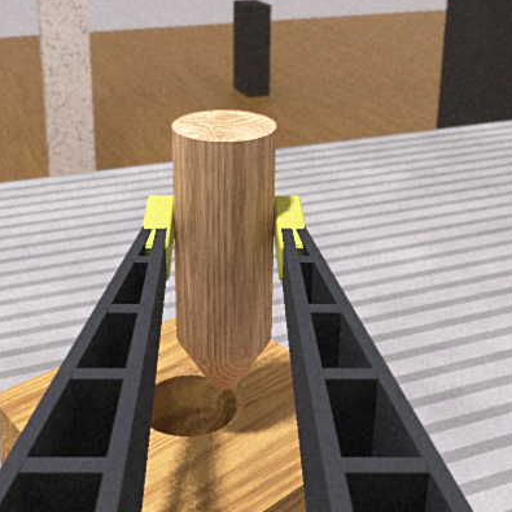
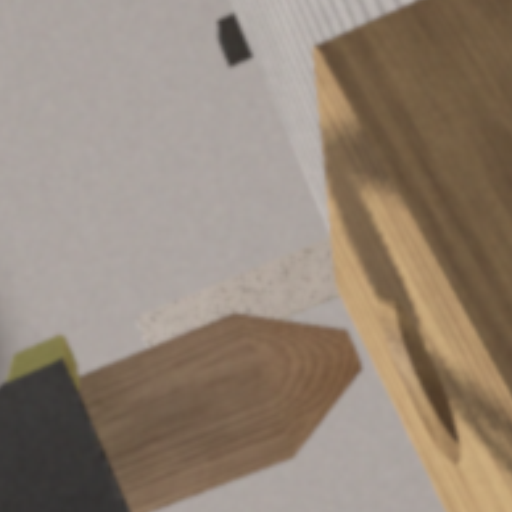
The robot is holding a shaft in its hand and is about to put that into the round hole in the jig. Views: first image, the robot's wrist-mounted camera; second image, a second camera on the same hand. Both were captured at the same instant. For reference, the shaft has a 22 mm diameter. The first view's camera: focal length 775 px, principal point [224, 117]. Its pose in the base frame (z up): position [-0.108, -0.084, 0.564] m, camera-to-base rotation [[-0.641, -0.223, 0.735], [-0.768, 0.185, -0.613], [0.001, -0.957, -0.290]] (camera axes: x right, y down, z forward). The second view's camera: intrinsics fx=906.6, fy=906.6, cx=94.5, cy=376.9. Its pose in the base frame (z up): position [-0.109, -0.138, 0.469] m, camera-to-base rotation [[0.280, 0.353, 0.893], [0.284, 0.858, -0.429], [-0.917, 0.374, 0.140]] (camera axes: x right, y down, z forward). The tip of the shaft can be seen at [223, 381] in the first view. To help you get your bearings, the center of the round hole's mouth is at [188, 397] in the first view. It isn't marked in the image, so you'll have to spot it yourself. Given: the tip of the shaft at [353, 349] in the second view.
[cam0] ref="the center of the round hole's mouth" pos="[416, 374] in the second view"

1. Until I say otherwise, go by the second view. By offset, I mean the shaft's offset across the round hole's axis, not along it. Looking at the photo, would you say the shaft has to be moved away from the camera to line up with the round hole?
Yes
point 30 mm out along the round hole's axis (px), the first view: [186, 287]
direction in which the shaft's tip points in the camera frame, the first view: [0.00, 0.96, 0.29]
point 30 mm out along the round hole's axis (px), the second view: [222, 449]
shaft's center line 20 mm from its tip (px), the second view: [218, 402]
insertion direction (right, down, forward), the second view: [0.92, -0.37, -0.14]
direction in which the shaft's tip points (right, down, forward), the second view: [0.92, -0.37, -0.14]
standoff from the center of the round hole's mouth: 8 mm
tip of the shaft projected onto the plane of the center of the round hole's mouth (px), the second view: [407, 328]
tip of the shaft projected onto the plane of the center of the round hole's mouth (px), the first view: [223, 409]
